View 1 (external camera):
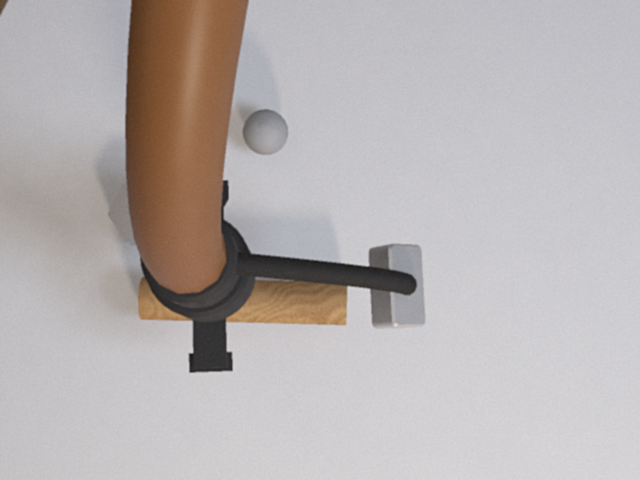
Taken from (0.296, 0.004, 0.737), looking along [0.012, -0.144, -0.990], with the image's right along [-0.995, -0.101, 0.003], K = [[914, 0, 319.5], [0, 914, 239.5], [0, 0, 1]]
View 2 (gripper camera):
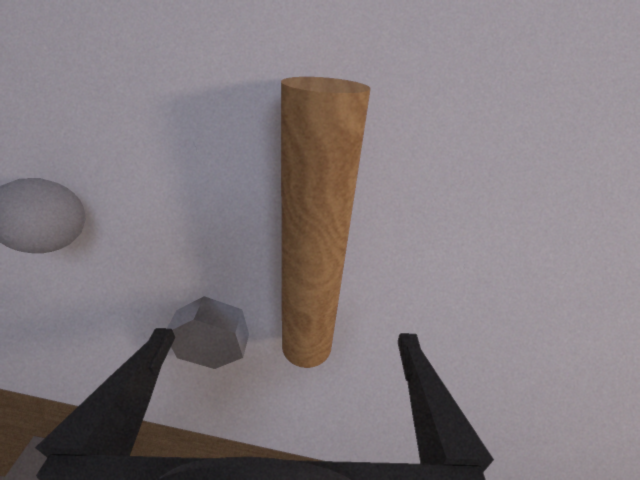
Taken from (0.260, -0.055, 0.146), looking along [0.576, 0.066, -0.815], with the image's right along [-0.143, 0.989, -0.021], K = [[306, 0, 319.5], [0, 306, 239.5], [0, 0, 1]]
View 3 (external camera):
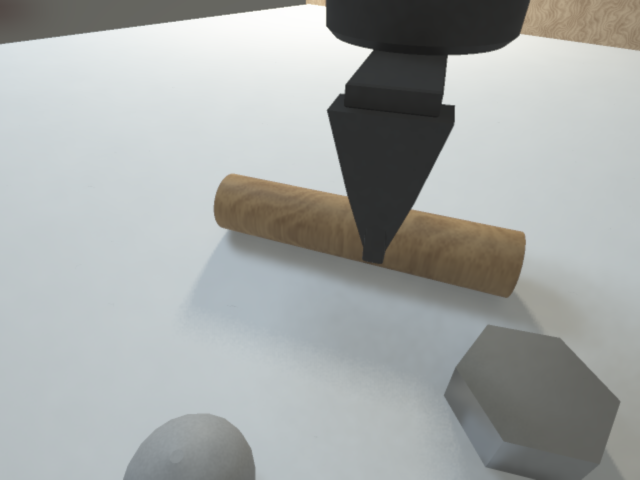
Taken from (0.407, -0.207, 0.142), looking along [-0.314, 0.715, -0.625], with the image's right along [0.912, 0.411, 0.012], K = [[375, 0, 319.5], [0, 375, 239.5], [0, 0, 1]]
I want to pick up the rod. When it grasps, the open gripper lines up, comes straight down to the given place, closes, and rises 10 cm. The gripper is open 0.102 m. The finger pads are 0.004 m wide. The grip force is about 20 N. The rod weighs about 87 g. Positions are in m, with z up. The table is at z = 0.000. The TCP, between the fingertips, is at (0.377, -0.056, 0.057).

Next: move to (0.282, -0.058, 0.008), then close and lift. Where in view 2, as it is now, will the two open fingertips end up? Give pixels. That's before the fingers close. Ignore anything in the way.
(188, 84) and (439, 87)

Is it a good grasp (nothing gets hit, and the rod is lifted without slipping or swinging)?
Yes
